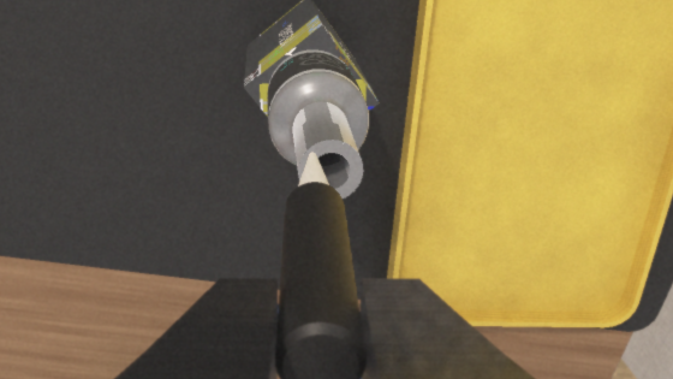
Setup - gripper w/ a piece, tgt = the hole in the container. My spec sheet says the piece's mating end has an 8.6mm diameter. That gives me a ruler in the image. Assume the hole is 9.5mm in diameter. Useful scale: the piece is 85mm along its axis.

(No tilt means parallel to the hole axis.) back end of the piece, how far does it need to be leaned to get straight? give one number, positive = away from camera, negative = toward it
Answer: +3°
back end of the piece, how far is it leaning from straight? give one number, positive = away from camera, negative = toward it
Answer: -3°
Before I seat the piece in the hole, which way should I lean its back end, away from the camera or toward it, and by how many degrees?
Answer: Away from the camera, by 3 degrees.
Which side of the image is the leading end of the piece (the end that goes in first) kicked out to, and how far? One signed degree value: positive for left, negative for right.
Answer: -2°
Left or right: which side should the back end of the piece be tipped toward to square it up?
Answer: Right
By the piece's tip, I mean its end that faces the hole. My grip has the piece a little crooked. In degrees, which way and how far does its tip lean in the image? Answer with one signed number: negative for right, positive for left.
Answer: -2°
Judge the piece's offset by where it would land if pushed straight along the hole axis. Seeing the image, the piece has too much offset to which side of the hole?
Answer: The left
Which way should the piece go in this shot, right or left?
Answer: It should go right.
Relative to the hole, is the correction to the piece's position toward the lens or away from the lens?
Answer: Away from the lens
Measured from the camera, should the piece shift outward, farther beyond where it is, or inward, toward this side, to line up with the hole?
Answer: Outward
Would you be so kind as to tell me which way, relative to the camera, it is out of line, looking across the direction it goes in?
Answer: Toward the camera
